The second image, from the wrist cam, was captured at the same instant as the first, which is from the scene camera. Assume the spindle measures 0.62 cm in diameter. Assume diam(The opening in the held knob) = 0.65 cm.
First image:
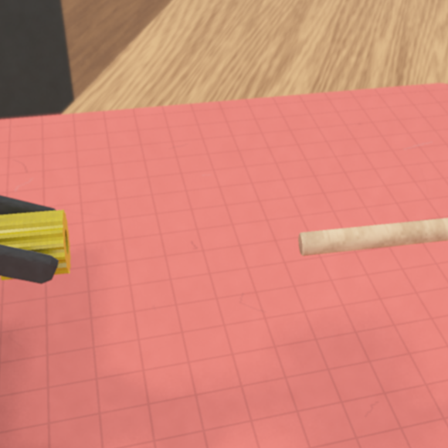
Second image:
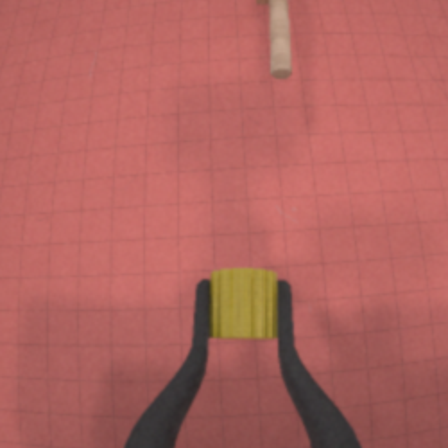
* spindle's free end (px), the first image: (300, 244)
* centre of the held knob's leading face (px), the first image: (66, 241)
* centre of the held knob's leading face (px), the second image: (243, 274)
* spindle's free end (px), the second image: (281, 74)
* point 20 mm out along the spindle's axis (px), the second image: (283, 134)
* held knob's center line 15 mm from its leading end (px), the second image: (243, 335)
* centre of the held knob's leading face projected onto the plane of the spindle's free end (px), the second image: (245, 73)
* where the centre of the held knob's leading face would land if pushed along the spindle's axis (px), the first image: (292, 220)
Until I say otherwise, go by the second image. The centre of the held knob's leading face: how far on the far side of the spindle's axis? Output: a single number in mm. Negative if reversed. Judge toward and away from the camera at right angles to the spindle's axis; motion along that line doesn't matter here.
-0.6
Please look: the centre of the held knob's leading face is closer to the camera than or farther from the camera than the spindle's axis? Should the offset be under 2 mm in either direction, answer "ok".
ok
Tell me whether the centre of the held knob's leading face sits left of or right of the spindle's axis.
left
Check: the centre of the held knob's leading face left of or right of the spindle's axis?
left
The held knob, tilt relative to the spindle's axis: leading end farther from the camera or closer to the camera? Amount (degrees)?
0°
